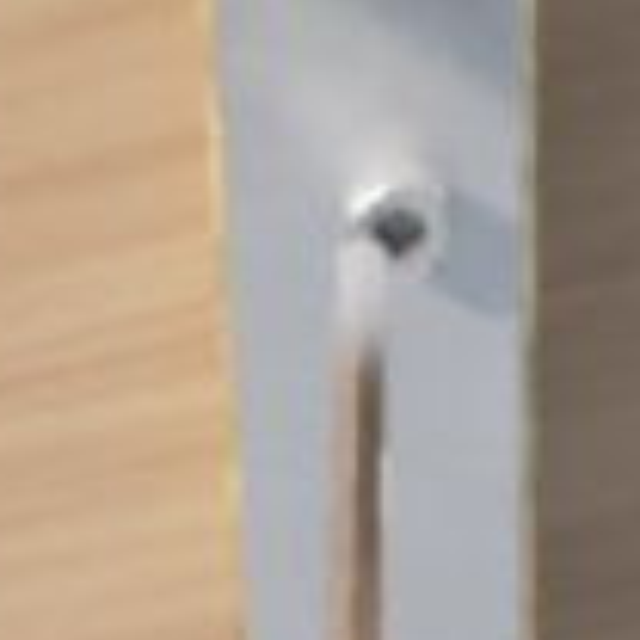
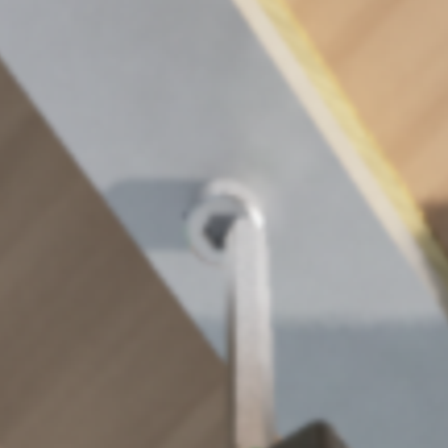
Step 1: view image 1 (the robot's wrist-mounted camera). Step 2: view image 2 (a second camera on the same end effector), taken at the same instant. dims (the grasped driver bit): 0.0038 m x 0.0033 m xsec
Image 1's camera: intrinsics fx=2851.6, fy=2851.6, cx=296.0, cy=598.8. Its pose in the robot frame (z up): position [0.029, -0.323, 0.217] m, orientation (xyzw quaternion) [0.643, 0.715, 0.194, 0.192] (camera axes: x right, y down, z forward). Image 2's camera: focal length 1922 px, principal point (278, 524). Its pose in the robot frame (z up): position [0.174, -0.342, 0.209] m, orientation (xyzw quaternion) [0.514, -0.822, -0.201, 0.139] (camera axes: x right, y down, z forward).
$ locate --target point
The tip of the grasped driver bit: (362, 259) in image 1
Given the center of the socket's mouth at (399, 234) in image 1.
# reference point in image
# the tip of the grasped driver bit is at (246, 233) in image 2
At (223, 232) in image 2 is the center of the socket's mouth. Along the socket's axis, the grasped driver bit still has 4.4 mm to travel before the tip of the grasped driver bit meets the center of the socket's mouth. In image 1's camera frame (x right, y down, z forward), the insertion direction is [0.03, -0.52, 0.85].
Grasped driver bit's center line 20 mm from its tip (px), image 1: (359, 388)
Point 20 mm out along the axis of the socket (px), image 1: (400, 357)
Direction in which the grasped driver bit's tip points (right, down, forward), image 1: [0.03, -0.53, 0.85]
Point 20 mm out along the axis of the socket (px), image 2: (222, 306)
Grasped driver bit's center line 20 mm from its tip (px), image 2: (248, 308)
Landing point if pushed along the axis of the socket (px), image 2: (246, 218)
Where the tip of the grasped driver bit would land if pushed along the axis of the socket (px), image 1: (363, 234)

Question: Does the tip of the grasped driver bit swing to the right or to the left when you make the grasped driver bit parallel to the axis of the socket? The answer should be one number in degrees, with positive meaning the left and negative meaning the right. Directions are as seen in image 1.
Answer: 0

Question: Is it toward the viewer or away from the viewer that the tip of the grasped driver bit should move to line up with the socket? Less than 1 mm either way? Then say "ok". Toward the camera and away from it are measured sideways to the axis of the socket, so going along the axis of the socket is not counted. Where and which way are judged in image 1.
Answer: ok

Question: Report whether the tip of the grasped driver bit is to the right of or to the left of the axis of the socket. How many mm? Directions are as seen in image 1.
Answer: 2.7 mm left

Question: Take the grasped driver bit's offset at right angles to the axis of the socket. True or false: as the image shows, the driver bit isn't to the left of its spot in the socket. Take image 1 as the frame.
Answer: False

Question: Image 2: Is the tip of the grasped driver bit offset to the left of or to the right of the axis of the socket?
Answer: Right

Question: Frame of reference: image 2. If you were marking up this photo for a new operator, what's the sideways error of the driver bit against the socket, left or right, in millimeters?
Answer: Right, 2.3 mm
